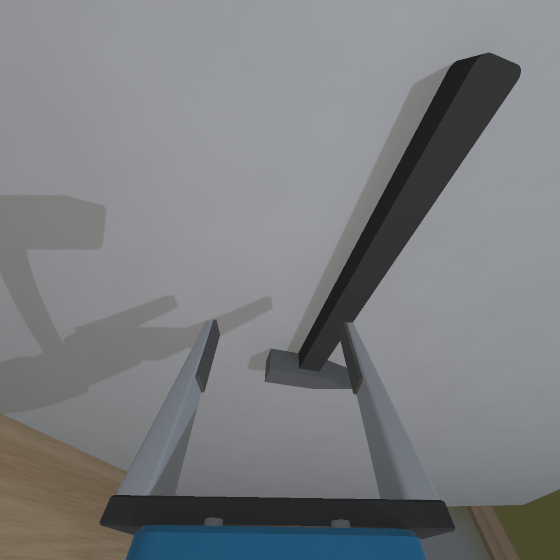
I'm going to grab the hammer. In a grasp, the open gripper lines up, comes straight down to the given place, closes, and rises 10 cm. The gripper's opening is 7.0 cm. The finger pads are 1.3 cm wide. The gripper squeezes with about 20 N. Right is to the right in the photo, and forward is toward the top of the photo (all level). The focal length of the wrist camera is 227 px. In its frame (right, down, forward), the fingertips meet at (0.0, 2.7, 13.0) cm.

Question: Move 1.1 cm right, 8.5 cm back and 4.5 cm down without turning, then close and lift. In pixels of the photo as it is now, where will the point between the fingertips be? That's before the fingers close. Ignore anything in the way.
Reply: (292, 350)

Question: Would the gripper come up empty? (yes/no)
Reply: no
